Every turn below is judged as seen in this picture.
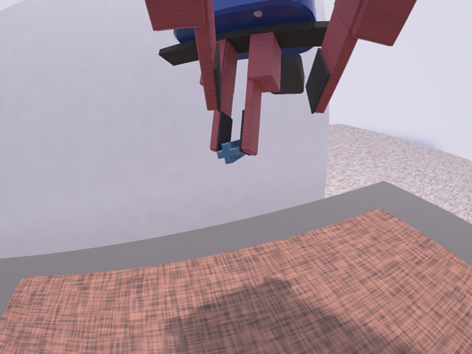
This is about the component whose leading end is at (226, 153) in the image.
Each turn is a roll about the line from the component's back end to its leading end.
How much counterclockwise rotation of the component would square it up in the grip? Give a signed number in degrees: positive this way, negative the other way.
-10
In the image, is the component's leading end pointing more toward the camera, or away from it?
toward
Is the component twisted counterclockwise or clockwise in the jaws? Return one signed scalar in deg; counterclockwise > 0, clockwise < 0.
10
